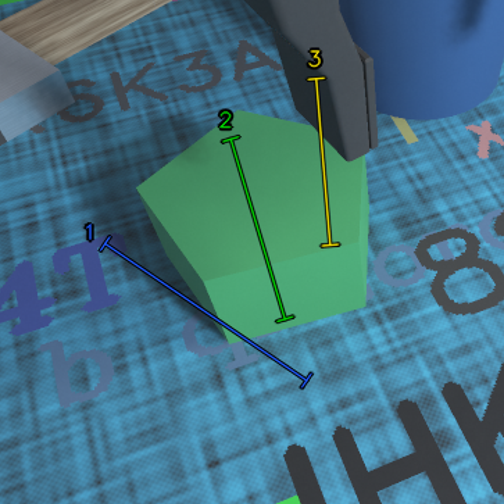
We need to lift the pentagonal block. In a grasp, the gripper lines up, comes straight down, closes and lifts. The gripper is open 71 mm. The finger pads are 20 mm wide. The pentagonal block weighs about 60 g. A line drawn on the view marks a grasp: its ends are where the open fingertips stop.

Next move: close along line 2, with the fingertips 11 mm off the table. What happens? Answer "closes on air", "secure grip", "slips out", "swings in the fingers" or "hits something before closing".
secure grip
